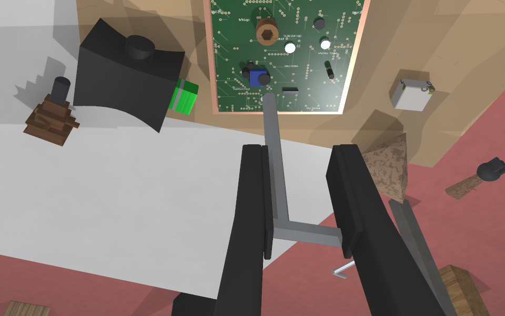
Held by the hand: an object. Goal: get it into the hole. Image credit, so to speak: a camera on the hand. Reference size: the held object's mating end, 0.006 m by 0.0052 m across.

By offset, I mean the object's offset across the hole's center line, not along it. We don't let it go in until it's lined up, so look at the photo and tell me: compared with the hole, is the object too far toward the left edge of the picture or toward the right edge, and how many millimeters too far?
Toward the left edge, 2.1 mm
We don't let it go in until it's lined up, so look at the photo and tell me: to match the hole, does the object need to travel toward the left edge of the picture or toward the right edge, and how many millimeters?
Toward the right edge, 2.1 mm
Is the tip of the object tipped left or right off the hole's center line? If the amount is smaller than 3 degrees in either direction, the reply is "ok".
ok
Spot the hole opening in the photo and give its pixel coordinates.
[267, 35]
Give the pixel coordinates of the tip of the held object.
[269, 97]
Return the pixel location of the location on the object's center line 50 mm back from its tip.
[277, 190]
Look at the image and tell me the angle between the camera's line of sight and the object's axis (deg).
35 degrees
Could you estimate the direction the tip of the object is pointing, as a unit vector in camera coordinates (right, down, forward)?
[-0.02, -0.71, 0.71]
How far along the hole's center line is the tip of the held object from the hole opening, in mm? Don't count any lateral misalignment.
57.3 mm
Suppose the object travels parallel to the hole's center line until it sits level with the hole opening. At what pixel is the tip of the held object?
[263, 35]
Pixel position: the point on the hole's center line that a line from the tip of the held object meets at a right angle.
[274, 97]
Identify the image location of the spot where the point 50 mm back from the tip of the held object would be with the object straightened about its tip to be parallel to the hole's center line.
[277, 190]
